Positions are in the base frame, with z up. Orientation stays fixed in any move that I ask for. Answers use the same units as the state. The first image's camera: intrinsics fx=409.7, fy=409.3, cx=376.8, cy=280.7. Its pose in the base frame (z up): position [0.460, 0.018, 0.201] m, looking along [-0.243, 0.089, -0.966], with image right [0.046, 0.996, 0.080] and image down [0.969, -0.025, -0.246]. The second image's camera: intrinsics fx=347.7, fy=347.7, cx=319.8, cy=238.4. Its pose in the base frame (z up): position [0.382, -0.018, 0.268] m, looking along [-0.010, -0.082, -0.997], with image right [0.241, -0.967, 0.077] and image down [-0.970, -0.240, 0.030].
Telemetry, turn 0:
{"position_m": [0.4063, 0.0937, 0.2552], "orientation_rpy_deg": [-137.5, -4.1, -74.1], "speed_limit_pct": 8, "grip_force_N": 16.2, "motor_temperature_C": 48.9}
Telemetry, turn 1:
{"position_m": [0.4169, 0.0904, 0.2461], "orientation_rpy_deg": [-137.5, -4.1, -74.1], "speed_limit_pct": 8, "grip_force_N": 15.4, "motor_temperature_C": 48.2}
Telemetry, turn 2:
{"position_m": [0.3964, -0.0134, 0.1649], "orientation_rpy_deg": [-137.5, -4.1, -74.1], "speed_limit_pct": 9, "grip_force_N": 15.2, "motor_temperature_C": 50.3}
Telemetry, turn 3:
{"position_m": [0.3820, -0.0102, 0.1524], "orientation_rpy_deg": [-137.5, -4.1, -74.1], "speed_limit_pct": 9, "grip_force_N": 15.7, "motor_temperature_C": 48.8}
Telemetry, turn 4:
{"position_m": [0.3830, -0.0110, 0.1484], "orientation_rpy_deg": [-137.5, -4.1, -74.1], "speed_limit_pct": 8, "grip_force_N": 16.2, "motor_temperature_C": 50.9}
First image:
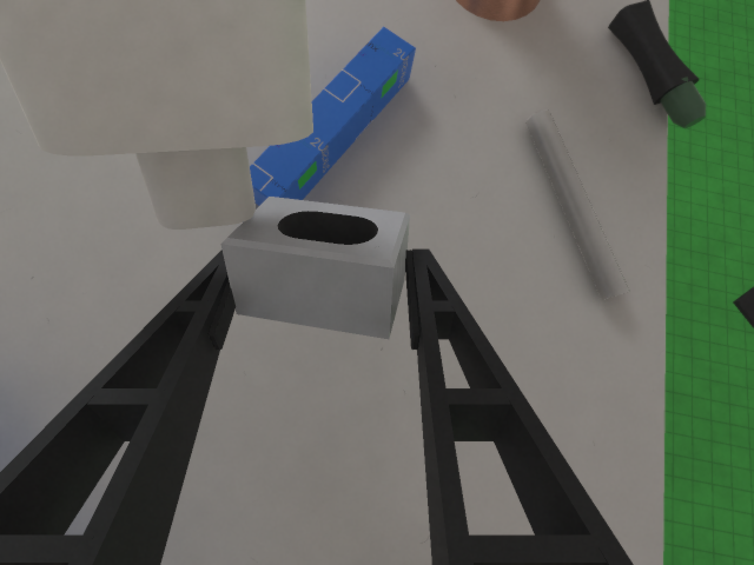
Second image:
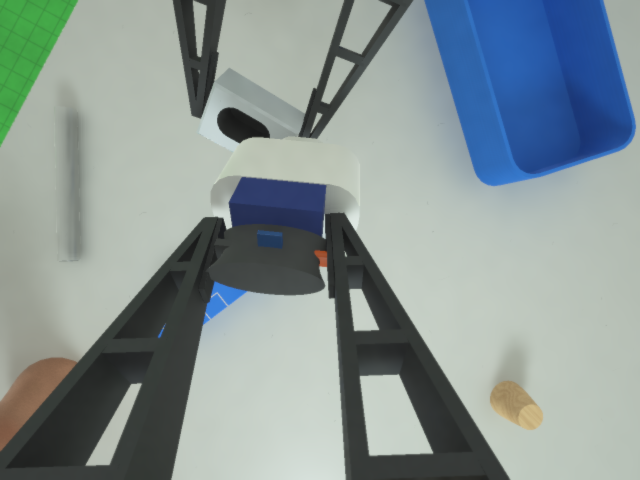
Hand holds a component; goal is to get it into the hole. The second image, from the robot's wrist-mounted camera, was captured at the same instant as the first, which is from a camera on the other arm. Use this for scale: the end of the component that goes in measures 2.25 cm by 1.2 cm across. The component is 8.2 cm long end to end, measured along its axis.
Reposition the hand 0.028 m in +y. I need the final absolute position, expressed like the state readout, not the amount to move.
[0.3830, 0.0170, 0.1484]
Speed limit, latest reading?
8%
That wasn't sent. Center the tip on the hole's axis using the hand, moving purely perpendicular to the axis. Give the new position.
[0.3830, 0.0176, 0.1484]
